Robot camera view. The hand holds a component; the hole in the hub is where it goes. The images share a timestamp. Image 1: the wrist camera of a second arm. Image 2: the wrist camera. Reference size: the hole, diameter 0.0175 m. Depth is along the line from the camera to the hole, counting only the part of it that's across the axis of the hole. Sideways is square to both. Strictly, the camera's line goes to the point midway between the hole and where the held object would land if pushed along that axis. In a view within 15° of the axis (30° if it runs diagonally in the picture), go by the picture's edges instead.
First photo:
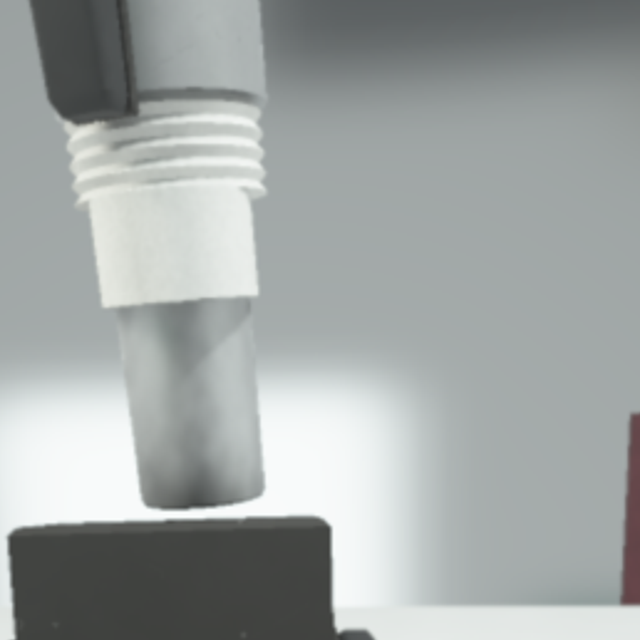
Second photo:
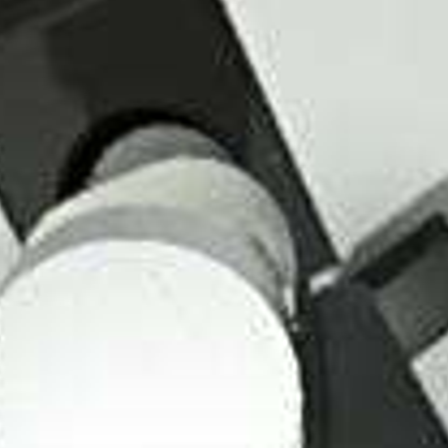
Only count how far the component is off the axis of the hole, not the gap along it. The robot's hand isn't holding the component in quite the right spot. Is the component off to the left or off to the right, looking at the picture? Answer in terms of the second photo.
It's off to the right.
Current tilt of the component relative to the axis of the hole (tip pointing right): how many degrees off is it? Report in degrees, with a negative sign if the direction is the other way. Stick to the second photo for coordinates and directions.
+9
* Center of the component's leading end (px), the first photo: (204, 499)
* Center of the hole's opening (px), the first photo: (196, 519)
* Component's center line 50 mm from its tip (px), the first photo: (157, 66)
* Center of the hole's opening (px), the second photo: (148, 194)
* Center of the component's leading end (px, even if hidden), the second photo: (167, 202)
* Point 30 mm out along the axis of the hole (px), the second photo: (186, 275)
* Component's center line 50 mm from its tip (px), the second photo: (138, 372)
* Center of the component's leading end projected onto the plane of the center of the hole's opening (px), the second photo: (164, 196)
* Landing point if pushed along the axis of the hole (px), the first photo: (204, 519)
